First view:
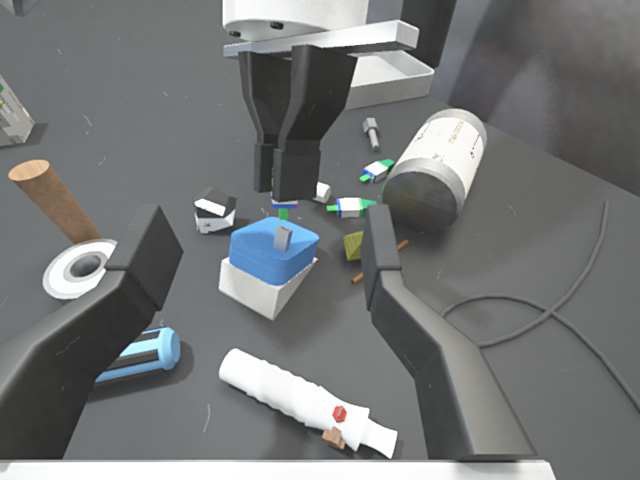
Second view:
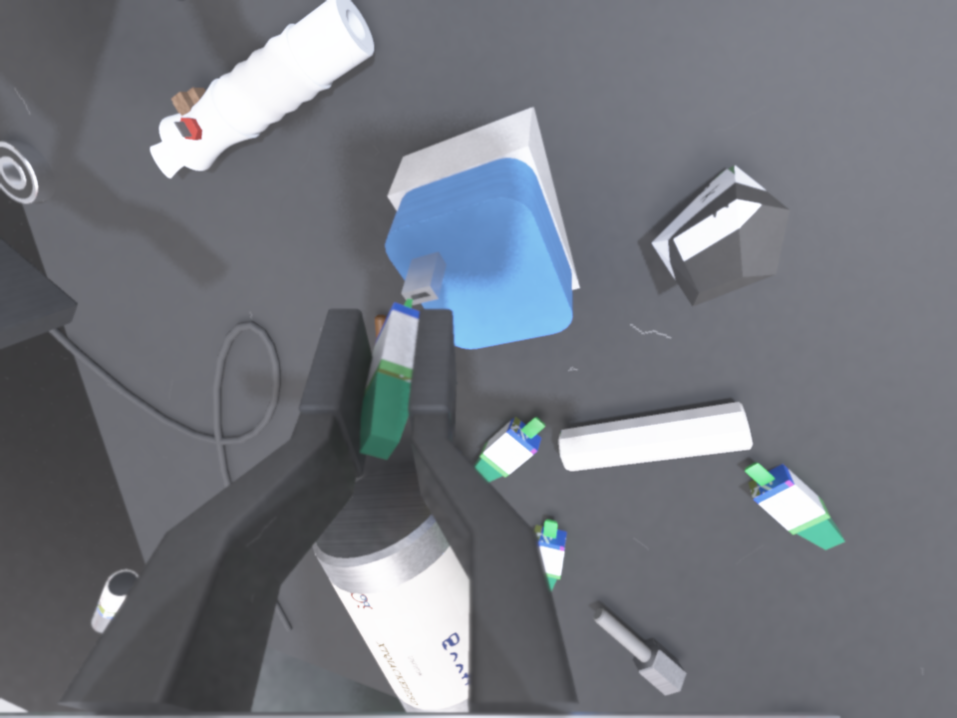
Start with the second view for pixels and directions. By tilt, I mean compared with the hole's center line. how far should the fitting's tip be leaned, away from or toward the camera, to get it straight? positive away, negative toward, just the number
-7°

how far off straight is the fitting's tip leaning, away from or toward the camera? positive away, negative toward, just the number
+7°

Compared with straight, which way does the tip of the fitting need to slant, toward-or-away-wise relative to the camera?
Toward the camera

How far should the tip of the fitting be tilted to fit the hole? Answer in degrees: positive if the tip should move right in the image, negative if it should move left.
+3°

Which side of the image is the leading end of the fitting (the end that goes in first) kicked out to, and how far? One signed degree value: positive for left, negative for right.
3°

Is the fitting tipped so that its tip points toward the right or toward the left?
Its tip points toward the left.

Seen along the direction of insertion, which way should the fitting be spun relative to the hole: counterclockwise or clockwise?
It should be spun clockwise.

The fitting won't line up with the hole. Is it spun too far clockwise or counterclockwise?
It's spun 40° too far counterclockwise.

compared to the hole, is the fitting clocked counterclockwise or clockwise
counterclockwise

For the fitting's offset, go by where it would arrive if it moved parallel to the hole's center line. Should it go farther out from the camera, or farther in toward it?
Farther out from the camera, 2.8 mm.

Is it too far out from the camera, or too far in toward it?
Too far in toward the camera, 2.8 mm.

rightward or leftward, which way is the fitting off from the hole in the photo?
leftward

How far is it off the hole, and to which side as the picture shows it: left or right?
2.5 mm to the left
